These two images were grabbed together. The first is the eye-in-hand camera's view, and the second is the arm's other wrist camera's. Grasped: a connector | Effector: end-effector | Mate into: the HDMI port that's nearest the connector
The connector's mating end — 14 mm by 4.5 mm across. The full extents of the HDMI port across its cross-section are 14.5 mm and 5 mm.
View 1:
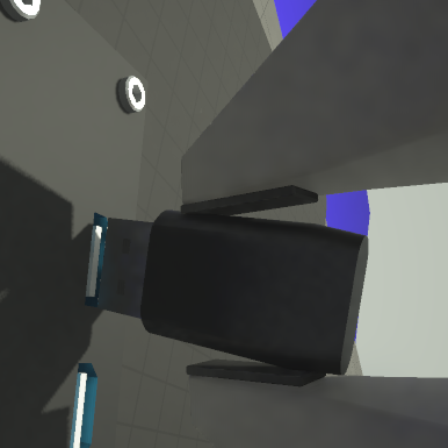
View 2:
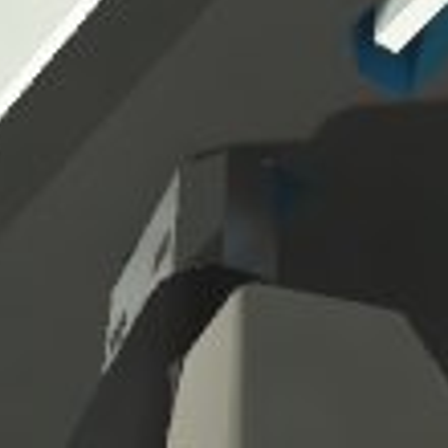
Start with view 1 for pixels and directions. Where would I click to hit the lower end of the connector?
(110, 263)
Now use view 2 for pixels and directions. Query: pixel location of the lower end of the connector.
(184, 241)
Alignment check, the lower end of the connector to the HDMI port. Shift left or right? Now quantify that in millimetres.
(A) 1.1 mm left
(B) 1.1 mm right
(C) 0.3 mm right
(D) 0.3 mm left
B
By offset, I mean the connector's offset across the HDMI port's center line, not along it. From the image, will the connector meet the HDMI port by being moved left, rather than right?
No
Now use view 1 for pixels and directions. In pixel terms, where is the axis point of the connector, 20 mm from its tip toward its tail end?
(225, 283)
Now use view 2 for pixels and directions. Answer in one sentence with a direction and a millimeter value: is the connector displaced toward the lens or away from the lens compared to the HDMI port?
It is displaced 0.7 mm toward the lens.
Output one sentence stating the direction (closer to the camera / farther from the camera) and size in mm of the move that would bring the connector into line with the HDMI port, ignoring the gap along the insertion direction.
Move it 0.7 mm farther from the camera.
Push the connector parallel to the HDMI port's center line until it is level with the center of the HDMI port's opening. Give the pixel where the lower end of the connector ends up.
(187, 221)
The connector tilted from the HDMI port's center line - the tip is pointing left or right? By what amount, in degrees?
4 deg left
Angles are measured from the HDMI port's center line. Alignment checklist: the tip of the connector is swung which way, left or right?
left
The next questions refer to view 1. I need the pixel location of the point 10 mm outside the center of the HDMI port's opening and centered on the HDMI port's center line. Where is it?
(153, 259)
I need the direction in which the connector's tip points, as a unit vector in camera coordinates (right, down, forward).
[-0.84, -0.15, 0.52]
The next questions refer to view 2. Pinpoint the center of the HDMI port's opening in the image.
(206, 232)
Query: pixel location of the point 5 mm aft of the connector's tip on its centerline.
(179, 319)
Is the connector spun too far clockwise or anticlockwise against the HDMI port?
anticlockwise
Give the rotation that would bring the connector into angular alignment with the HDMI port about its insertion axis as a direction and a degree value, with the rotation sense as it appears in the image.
clockwise 9 deg
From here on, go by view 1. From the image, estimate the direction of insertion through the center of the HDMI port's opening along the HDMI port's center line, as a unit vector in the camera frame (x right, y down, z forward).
[-0.87, 0.00, 0.50]
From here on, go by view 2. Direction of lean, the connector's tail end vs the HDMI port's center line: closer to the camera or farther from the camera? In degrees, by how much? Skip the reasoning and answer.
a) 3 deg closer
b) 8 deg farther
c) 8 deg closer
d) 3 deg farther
c
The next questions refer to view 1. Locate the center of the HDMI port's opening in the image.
(99, 261)
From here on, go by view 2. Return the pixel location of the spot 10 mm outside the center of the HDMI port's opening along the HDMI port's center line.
(181, 409)
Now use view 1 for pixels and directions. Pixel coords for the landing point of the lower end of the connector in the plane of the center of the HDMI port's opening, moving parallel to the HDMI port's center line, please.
(104, 263)
